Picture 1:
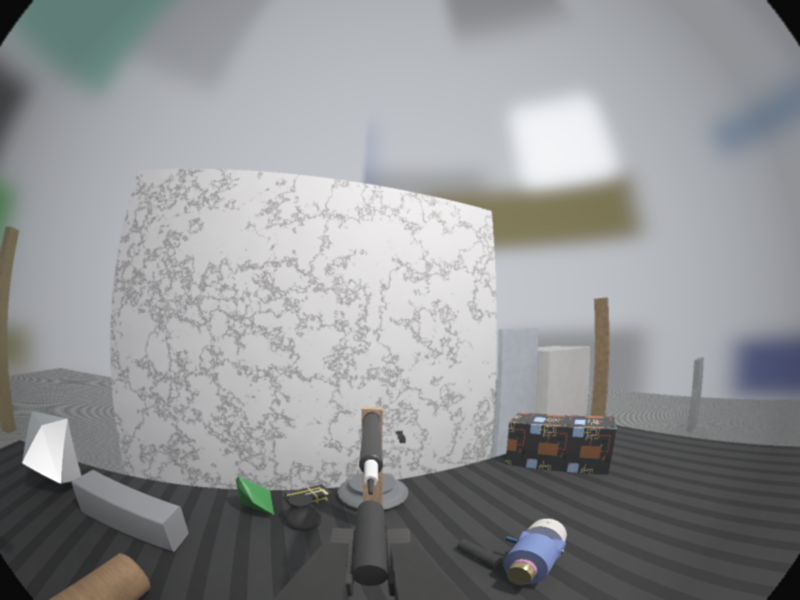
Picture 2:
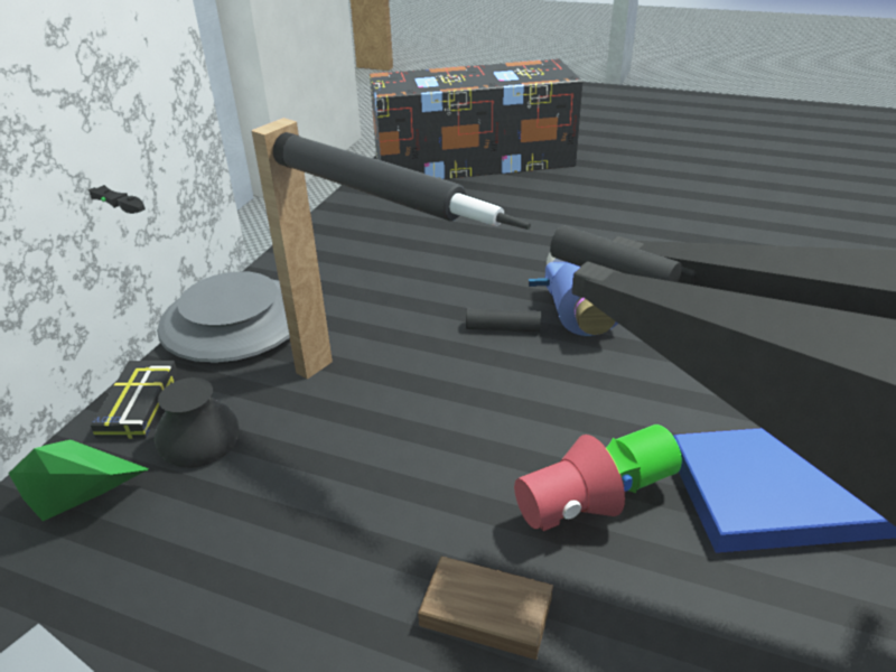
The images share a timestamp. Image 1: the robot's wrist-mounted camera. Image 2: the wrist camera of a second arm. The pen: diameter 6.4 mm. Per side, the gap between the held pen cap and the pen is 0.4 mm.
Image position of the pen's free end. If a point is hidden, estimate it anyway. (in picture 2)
(528, 226)
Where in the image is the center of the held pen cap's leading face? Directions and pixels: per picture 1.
(370, 510)
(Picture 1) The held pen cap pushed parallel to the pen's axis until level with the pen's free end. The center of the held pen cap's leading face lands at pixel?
(370, 496)
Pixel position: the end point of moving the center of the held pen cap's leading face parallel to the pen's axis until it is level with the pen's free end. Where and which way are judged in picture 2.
(528, 231)
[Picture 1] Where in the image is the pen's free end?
(370, 493)
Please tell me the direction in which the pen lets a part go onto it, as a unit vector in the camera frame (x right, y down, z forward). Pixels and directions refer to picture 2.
[-0.78, -0.35, 0.52]
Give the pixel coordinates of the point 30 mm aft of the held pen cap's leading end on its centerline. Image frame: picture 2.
(652, 273)
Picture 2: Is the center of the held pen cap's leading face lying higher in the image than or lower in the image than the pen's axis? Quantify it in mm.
lower, 1 mm
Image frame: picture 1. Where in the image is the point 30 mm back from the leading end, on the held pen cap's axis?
(369, 562)
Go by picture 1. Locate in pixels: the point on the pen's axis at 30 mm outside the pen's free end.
(370, 537)
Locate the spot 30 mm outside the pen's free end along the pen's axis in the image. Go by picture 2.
(619, 255)
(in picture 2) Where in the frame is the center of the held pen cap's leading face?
(558, 241)
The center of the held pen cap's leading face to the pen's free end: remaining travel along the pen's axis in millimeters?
10 mm
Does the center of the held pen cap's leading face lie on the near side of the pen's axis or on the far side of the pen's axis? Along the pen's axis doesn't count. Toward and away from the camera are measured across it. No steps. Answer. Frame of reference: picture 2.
far side
